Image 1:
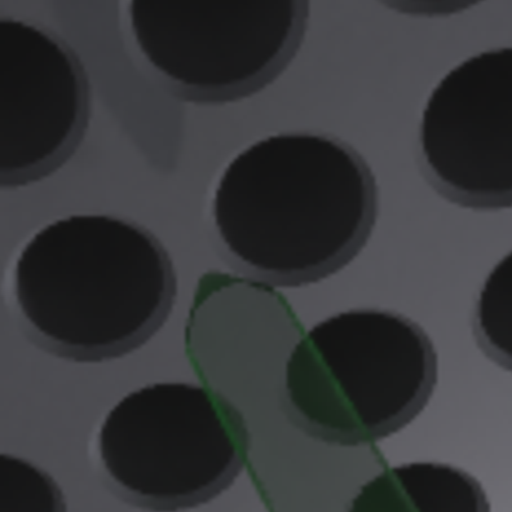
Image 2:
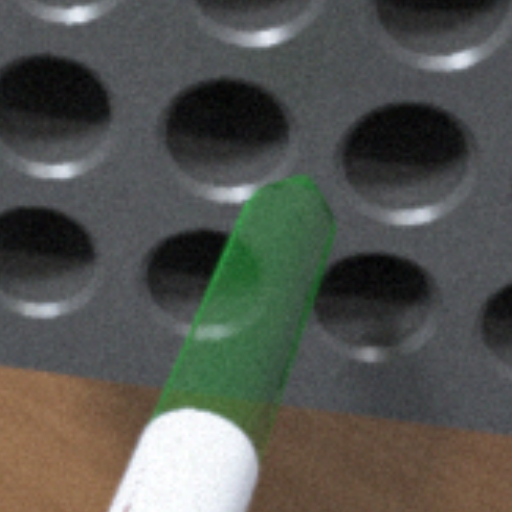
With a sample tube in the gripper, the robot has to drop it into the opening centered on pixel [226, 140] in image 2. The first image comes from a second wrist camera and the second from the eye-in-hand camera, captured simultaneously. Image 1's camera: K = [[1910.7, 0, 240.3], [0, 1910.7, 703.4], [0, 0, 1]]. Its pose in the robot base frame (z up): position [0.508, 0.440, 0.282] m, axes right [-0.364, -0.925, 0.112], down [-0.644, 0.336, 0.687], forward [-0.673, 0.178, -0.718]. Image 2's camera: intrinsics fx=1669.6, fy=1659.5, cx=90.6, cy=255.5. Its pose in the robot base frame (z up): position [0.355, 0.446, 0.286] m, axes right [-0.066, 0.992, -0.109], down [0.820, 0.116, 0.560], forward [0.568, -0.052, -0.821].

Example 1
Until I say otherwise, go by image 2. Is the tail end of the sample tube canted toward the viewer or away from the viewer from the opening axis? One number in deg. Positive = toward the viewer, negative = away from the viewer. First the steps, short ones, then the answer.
If it were straight, the sample tube would be seen about 32° from end-on
It's seen about 30° from end-on
Its tail end leans 32 - 30 = 2° toward the viewer, so its tip points away from the viewer
Answer: 2

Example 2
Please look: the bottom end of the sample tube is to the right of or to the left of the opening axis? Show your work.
Tip at (303, 184), opening at (226, 140)
Gap along the axis ≈ 5.8 mm
Pushed straight in, it lands at (303, 151)
Its miss has a component of 77.1 px to the right
Scale that way ≈ 10.9 px/mm
Offset = 77.1 / 10.9 = 7.1 mm
Answer: Right

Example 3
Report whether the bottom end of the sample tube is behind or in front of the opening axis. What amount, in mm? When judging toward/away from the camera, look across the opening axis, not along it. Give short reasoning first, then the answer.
Image 2: tip at (303, 184), opening at (226, 140)
Image 1: tip at (211, 283), opening at (291, 210)
Let g be the gap along the axis, d the offset away from image 2's camera, and s the offset to the right in image 2
s ≈ 7.1 mm
In image 2 it looks 3.4 mm out along the axis: 0.5 g + 0.86 d - 0.04 s = 3.4
In image 1 it looks 3.5 mm out along the axis: 0.5 g - 0.84 d + 0.18 s = 3.5
Solving: g = 5.9 mm, d = 0.9 mm
Answer: Behind, 0.9 mm

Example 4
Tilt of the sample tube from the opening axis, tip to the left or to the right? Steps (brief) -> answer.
Tip at (303, 184)
30 mm back along its center line: (232, 370)
If it were straight, that would be at (301, 394)
The difference has a component of 70.0 px to the left
At about 13.5 px/mm, that's 70.0 / 13.5 = 5.2 mm
Its tail end leans asin(5.2 / 30) = 10° that way, so its tip points to the right
Answer: Right
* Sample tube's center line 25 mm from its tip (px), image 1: (317, 470)
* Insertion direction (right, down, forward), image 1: [-0.11, -0.69, 0.72]
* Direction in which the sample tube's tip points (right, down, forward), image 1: [-0.29, -0.64, 0.71]
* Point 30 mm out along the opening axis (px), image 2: (210, 334)
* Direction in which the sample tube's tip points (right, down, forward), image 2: [0.28, -0.50, 0.82]
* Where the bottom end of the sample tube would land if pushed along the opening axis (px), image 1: (203, 243)
